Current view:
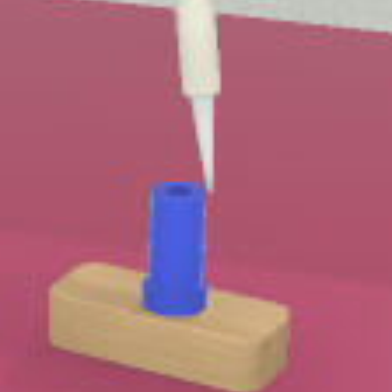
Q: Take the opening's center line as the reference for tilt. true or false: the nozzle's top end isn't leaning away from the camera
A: false
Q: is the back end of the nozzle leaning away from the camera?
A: yes
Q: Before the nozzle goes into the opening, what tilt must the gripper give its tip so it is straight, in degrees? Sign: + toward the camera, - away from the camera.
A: -7.4°
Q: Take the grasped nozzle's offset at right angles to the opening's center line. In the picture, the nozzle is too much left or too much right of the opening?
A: Too much right
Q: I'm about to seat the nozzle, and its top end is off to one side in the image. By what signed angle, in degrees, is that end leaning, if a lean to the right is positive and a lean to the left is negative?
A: -7.3°
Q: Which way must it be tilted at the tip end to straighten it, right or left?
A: left
